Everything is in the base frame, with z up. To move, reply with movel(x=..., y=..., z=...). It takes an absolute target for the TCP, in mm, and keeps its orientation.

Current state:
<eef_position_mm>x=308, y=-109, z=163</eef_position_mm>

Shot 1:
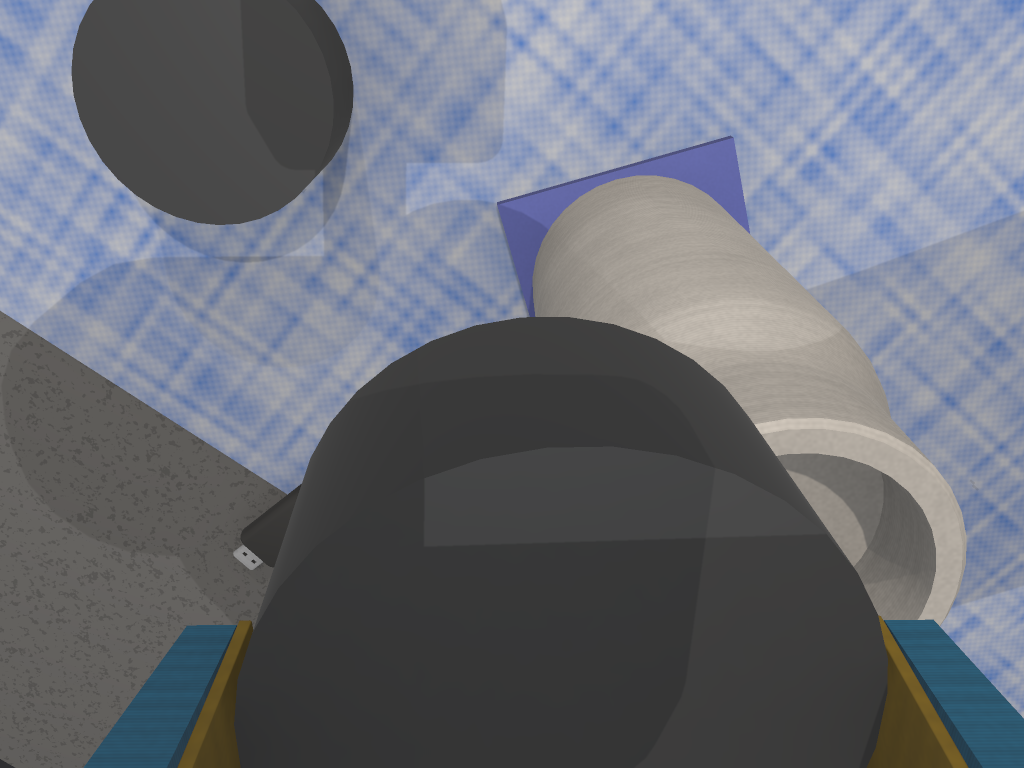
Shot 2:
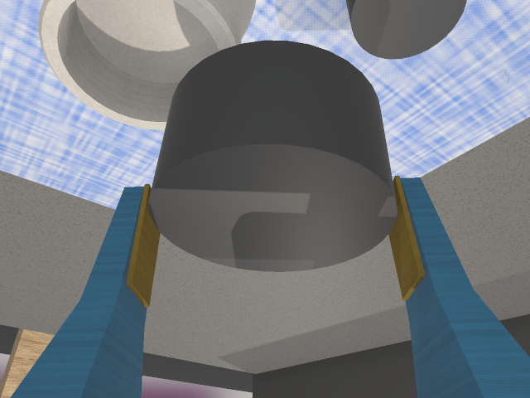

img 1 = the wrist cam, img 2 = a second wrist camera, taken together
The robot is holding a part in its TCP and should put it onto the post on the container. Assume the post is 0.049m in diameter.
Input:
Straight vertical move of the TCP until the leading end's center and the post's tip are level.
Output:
movel(x=308, y=-109, z=153)
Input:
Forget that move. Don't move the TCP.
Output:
movel(x=308, y=-109, z=163)
